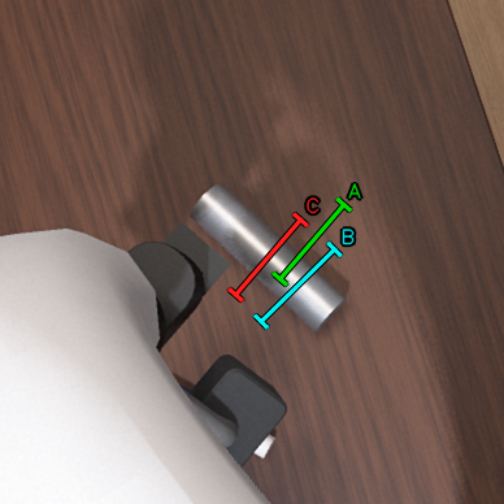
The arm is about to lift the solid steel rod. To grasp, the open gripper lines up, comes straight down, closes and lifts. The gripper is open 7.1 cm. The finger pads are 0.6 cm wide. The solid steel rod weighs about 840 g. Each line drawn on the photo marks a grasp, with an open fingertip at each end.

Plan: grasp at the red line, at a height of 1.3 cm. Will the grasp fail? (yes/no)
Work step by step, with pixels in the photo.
Open fingertips: (235, 294) and (300, 219)
Way in: clear.
The fingers overlap it by 2.0 cm from their tips.
Width at the pads: 3.3 cm
Once gripped, the pads press on it head-on.
Weight: about 840 g
Center of mass: (268, 256), 0.1 cm horizontally from the middle of where it's gripped
The pads can hold that.
Answer: no
